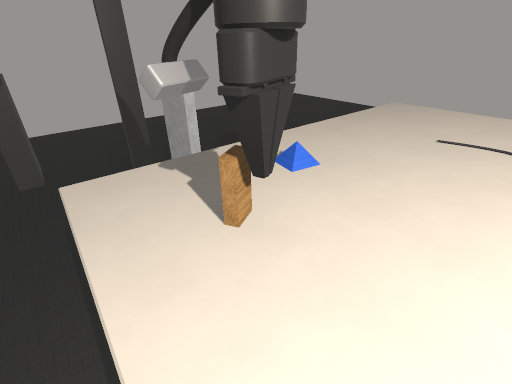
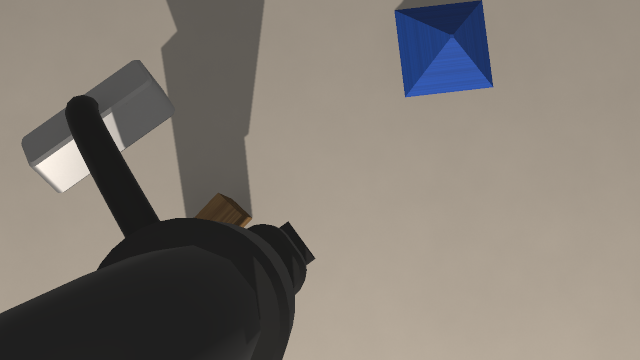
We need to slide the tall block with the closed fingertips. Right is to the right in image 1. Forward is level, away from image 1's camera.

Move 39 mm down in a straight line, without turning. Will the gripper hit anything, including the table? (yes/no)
no
